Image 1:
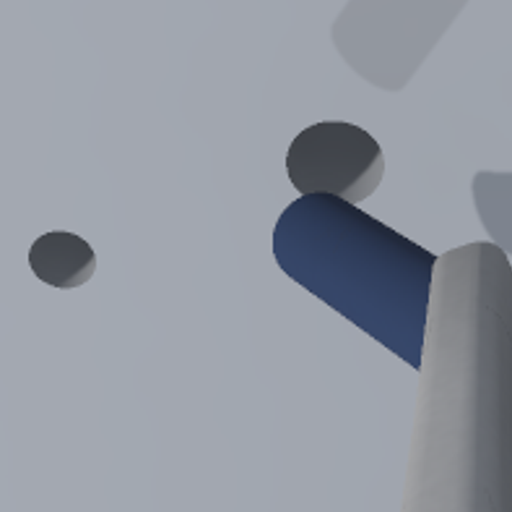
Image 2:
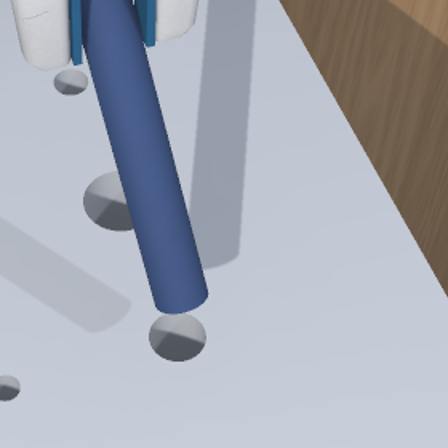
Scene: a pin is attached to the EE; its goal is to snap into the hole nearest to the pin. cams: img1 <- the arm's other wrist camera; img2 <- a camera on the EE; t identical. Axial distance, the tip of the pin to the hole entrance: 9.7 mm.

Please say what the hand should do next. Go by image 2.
Tilt the pin's back end 15.5° right and 25.0° toward the camera, pivoting on its tip. Move the pin 0.7 mm away from the camera. Then guide it straight in.
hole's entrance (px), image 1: (335, 164)
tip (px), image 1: (316, 238)
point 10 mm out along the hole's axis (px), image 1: (327, 237)
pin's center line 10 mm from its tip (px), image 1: (371, 275)
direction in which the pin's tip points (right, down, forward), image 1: [-0.42, -0.27, 0.87]
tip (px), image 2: (181, 298)
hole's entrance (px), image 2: (177, 336)
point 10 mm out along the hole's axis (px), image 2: (179, 291)
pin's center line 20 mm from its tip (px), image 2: (141, 148)
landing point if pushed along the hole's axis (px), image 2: (179, 341)
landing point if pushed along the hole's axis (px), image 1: (324, 167)
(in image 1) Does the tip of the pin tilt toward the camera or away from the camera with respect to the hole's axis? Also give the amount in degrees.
19.6° away
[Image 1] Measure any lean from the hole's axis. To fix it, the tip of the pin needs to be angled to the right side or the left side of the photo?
It needs to be angled to the right side.
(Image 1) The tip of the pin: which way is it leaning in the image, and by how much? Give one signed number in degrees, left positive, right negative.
22.0°
